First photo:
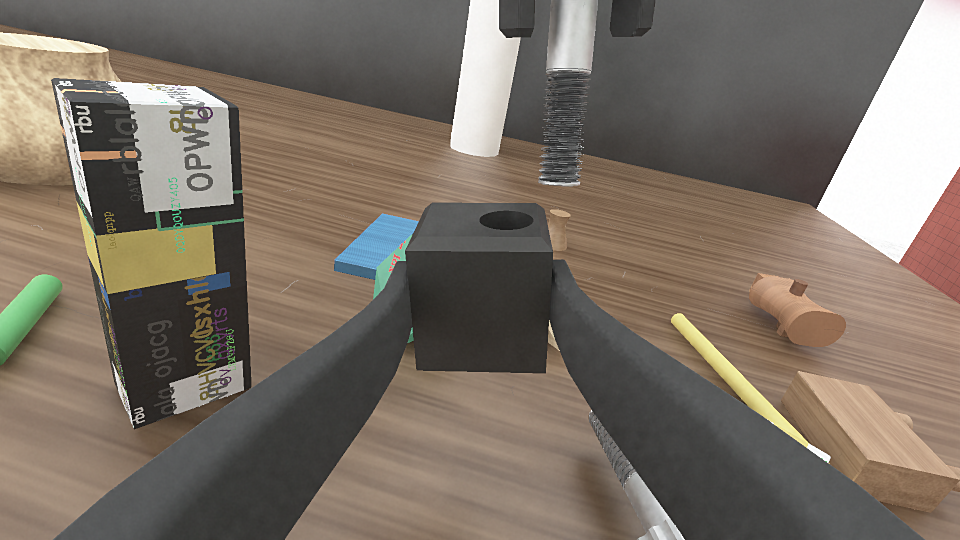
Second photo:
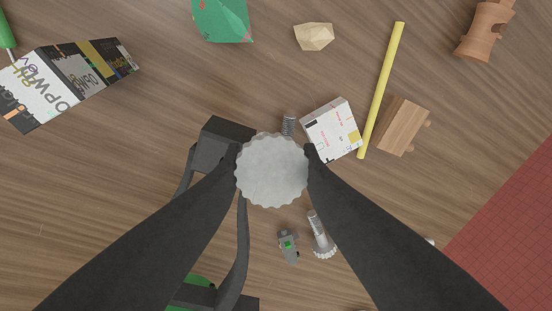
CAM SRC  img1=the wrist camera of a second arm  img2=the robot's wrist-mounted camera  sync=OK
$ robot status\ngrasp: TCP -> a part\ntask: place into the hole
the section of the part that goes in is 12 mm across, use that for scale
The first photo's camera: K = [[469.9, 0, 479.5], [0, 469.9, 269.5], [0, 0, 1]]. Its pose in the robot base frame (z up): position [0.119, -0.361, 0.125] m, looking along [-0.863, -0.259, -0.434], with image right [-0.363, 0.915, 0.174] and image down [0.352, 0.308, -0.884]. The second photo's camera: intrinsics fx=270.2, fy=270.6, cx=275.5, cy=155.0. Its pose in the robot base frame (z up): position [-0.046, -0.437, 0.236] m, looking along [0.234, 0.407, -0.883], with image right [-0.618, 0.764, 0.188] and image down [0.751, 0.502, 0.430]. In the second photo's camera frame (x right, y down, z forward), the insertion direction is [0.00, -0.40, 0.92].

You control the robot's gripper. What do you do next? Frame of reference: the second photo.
Tilt the part's tail end 3 degrees left and 10 degrees farther from the camera, pivoting on its leading end. Shift the part 16.4 mm left and 21.0 mm farther from the camera. Then slide it straight in.
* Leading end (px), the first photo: (558, 183)
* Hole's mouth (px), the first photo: (506, 219)
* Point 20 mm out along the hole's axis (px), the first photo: (507, 134)
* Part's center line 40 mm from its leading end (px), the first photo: (572, 24)
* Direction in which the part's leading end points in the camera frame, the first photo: [-0.04, 0.95, 0.30]
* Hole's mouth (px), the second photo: (229, 164)
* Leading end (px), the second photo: (263, 141)
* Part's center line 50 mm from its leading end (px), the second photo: (271, 167)
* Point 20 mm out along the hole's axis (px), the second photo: (223, 180)
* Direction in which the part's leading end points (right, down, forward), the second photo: [-0.10, -0.26, 0.96]
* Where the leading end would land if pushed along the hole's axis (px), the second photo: (264, 140)
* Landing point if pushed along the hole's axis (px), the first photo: (558, 191)

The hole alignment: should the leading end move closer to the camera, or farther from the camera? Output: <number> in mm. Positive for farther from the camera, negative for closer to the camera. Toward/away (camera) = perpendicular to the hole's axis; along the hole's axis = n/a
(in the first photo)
-23.2

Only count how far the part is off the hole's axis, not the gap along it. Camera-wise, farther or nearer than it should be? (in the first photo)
Farther
